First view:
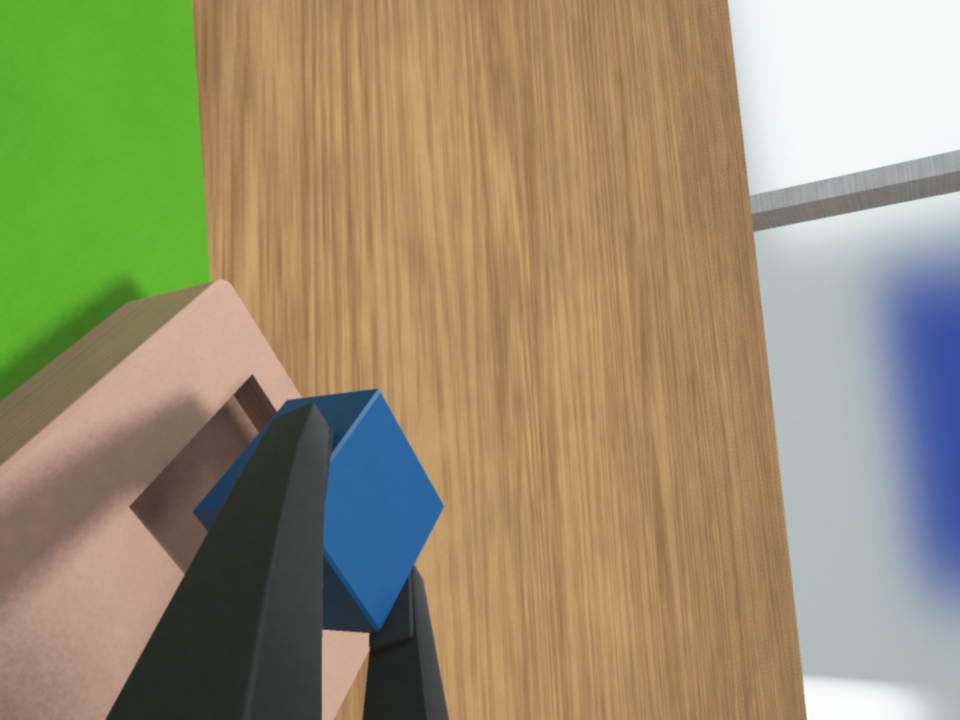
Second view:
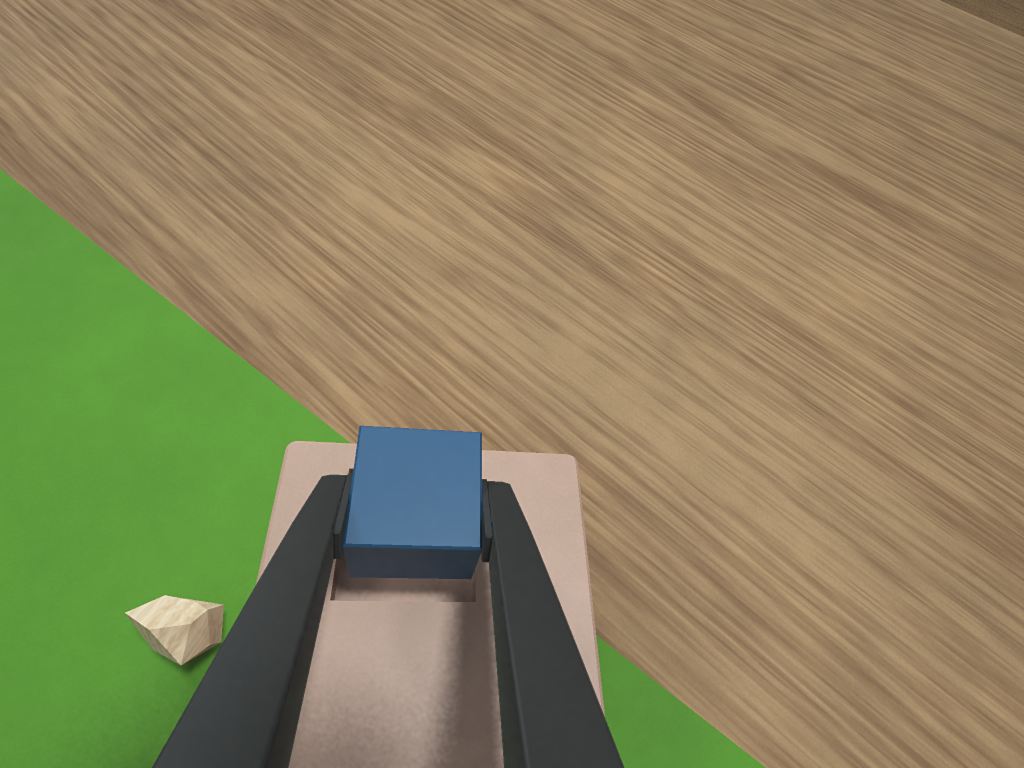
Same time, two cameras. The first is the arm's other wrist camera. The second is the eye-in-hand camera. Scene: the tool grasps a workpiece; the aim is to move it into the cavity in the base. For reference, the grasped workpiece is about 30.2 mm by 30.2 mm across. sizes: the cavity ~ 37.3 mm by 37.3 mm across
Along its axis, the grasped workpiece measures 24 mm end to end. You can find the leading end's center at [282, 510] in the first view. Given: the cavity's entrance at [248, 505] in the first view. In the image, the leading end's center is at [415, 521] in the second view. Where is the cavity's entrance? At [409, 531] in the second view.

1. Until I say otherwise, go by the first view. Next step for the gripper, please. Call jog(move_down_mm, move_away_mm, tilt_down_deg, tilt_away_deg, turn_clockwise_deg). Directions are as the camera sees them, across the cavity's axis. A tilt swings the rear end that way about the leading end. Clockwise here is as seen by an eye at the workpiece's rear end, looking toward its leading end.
jog(-1.1, -0.9, 0, 0, 0)
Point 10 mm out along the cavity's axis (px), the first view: [285, 504]
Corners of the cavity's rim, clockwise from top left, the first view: [252, 373], [337, 504], [244, 646], [128, 506]
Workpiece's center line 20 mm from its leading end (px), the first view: [363, 507]
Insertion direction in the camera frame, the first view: [-0.86, 0.12, 0.49]
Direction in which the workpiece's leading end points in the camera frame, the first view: [-0.86, 0.12, 0.50]
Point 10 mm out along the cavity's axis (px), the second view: [409, 518]
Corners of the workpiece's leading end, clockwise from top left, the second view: [365, 469], [470, 474], [468, 577], [352, 575]
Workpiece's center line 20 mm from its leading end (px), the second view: [417, 490]
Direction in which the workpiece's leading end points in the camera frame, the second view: [-0.16, 0.56, 0.81]
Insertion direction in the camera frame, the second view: [-0.16, 0.57, 0.81]
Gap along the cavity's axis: 8.1 mm
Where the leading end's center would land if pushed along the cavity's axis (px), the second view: [414, 532]
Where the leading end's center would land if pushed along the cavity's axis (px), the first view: [252, 511]
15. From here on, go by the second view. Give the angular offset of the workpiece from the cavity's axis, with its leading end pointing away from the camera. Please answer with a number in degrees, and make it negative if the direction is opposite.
0
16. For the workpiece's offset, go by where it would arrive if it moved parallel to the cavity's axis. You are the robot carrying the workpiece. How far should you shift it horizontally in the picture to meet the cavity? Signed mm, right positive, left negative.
-1.4 mm
